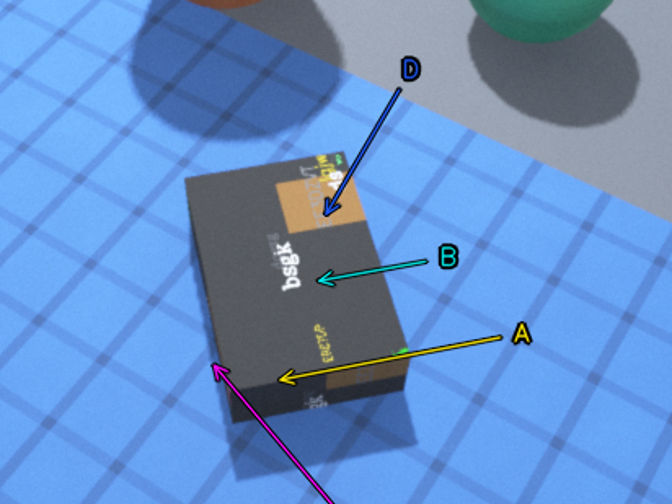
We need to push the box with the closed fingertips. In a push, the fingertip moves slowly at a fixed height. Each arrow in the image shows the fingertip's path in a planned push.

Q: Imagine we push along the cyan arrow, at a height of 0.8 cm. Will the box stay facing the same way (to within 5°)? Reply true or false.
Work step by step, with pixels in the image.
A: The push goes from [425, 261] to [319, 280].
In the image, it goes mostly left.
The center of mass is at [290, 281]. Projected to the push's height, it's at [290, 286].
The push's line passes through the center of mass.
Pushing left, through the center of mass, slides it with almost no turn.
Answer: true
